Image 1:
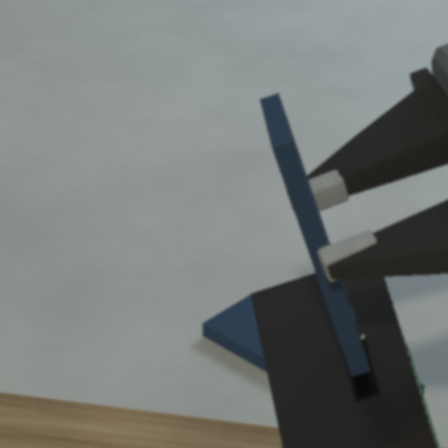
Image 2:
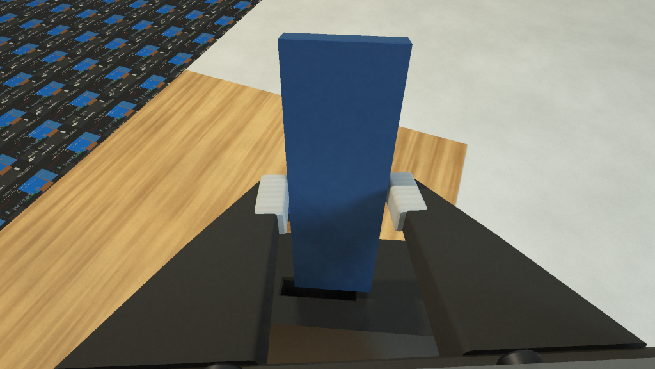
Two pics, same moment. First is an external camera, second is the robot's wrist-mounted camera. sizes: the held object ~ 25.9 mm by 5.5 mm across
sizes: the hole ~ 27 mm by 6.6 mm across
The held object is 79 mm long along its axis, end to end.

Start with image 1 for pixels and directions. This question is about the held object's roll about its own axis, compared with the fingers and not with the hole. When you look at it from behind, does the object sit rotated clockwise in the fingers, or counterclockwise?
clockwise
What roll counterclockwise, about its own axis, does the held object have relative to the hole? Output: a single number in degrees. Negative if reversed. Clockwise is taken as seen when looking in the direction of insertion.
0
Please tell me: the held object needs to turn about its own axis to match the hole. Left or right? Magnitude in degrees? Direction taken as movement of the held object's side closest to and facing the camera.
0 deg
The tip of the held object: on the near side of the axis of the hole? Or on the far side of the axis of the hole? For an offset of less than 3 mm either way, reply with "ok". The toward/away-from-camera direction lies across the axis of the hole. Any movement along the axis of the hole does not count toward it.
Far side
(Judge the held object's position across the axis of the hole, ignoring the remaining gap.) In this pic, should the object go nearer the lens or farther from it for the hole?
Nearer
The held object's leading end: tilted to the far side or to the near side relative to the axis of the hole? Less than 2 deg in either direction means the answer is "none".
none
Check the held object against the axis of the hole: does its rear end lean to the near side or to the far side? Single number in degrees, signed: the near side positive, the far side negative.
0
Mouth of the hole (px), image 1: (359, 367)
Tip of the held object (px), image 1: (353, 347)
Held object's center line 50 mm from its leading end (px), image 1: (305, 208)
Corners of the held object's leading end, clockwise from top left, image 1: (337, 323), (355, 318), (370, 371), (351, 377)
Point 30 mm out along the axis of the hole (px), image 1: (331, 287)
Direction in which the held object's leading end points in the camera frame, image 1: [0.28, 0.76, 0.59]
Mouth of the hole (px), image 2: (319, 288)
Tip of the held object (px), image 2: (332, 283)
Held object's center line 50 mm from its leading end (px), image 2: (338, 162)
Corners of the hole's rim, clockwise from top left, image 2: (283, 278), (356, 283), (356, 299), (280, 293)
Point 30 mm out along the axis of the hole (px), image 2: (318, 228)
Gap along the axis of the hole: 4.0 mm
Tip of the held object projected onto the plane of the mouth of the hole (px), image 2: (332, 290)
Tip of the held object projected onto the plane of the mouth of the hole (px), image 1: (357, 357)
